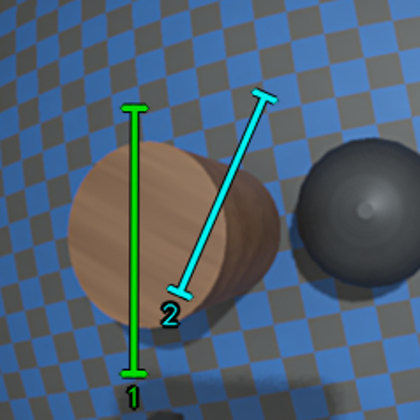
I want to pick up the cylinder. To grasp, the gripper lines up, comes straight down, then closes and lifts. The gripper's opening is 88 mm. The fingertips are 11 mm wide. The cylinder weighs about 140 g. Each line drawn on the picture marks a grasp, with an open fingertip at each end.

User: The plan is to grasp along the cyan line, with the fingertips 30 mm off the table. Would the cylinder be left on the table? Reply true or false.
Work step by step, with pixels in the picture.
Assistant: Open fingertips: [179, 292] and [264, 96]
Way in: a finger hits the cylinder at [111, 303].
Answer: true
